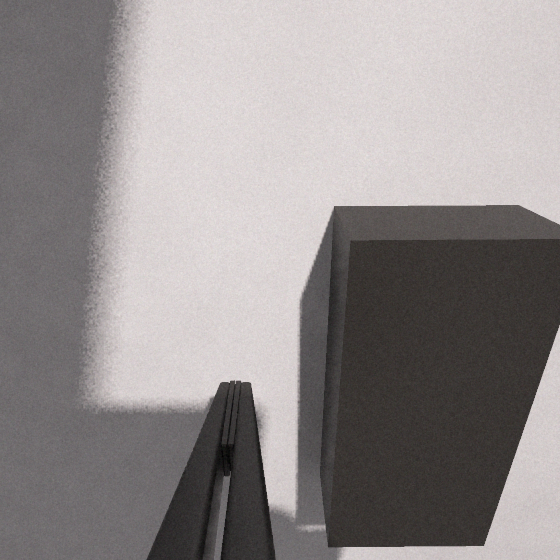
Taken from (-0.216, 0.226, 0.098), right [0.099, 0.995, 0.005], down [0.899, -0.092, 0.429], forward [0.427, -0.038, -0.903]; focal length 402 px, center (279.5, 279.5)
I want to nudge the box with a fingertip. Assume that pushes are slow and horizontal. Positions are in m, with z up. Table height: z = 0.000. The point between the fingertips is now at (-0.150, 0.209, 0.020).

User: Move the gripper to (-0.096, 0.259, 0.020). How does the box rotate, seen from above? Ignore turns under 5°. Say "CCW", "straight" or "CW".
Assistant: CCW

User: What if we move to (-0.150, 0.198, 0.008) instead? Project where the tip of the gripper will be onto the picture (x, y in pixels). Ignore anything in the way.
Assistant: (201, 367)

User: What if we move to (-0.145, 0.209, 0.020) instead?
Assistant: (239, 409)

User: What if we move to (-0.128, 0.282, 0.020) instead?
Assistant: (523, 435)

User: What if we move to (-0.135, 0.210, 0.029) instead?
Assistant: (246, 467)

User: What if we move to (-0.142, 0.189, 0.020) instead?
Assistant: (163, 424)

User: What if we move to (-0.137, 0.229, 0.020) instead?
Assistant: (322, 427)

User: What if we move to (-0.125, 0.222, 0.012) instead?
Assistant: (295, 436)
